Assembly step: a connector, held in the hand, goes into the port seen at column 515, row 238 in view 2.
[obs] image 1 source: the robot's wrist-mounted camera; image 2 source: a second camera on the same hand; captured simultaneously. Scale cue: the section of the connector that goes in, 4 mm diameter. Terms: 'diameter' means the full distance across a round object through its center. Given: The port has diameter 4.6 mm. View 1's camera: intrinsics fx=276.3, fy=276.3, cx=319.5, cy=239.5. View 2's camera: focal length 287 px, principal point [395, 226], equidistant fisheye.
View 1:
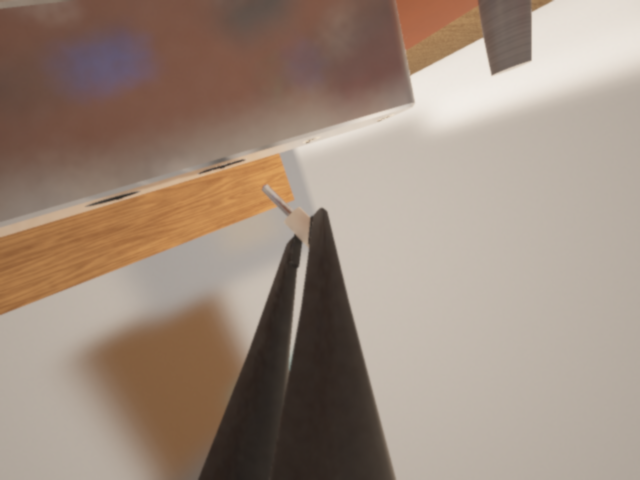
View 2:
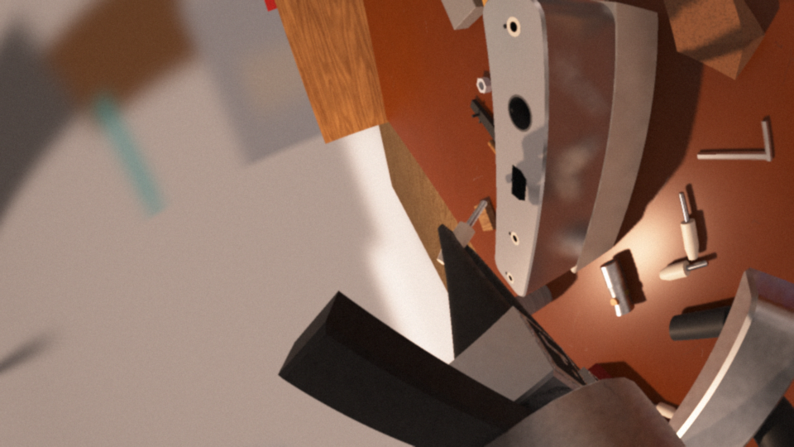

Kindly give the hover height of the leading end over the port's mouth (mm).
12.5 mm
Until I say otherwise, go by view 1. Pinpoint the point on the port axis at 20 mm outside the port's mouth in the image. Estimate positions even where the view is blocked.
[325, 185]
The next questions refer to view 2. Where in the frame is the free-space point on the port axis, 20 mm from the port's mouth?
[486, 251]
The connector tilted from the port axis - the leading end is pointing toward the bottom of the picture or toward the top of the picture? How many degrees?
Up, 31.2 degrees
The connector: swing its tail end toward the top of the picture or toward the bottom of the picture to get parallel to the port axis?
Up
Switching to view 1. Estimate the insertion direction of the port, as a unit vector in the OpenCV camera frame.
[-0.30, -0.92, -0.27]
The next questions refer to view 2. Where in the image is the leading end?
[484, 201]
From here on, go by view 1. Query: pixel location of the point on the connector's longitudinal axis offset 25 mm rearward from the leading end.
[302, 225]
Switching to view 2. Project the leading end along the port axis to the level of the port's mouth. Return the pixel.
[502, 194]
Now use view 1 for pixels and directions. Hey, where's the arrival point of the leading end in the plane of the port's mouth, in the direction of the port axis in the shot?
[254, 159]
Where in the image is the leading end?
[264, 186]
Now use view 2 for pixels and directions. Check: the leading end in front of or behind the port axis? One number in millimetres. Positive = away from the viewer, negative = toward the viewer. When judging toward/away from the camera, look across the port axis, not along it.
-7.6
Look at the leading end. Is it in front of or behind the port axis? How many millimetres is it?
In front, 7.6 mm
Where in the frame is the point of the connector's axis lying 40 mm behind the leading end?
[443, 260]
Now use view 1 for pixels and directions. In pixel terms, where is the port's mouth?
[311, 139]
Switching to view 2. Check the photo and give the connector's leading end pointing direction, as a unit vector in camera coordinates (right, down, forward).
[0.60, -0.79, 0.15]
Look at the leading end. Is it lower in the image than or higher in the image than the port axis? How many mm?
Higher, 26.1 mm
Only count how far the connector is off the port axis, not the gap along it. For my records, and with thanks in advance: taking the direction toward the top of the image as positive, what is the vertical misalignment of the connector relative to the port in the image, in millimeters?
+26.1 mm
